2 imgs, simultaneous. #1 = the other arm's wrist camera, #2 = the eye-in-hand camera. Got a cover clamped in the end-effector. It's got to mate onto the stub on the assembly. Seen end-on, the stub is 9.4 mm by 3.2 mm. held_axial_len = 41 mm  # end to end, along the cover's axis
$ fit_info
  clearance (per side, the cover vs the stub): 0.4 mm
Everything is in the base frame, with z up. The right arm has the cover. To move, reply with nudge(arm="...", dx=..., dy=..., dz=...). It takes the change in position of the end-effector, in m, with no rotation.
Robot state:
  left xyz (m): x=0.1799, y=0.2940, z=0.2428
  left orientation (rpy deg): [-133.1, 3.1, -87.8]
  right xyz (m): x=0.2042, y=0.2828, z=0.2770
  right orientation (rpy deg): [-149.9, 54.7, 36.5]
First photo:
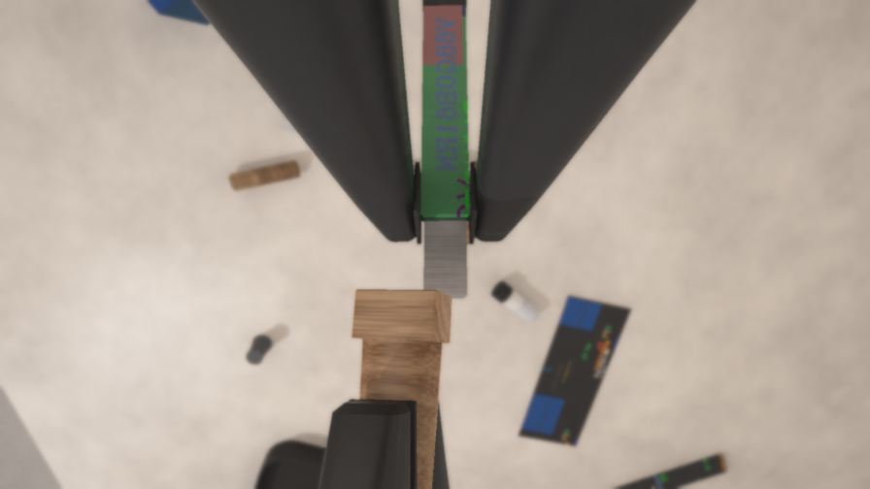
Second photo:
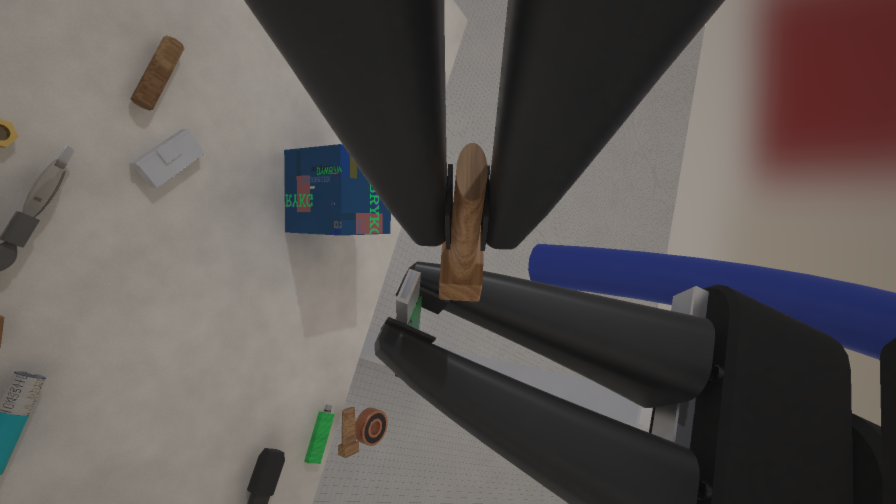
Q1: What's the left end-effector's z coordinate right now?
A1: 0.2428
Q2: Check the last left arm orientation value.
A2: [-133.1, 3.1, -87.8]
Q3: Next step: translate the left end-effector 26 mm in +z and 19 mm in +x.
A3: nudge(arm="left", dx=0.0190, dy=0.0000, dz=0.0260)
